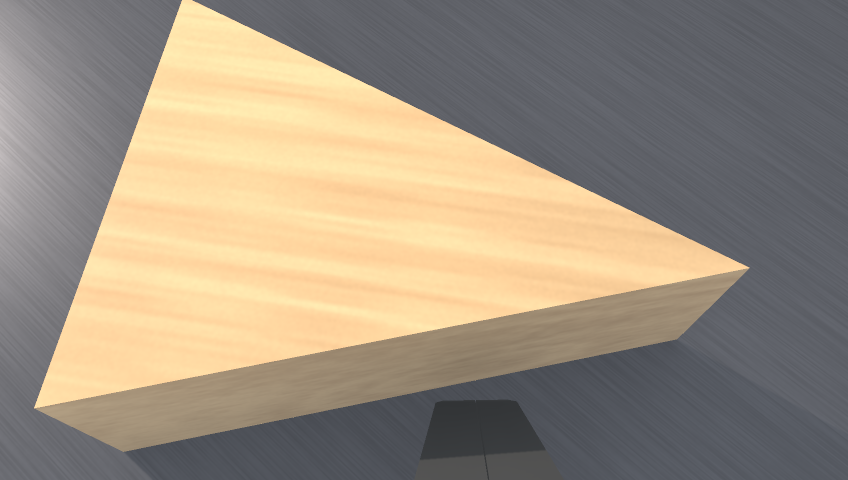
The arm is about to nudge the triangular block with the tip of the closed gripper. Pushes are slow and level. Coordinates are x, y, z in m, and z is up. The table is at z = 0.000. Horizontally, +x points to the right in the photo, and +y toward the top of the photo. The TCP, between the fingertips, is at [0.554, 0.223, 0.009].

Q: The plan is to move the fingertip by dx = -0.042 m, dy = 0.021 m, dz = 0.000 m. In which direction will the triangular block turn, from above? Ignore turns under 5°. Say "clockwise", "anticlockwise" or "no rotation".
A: clockwise

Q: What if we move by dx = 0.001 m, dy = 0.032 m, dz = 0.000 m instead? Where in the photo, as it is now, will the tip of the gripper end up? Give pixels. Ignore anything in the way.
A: [478, 236]

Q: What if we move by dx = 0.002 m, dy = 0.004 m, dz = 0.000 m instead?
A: [485, 385]

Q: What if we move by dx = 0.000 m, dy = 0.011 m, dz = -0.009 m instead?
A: [472, 360]
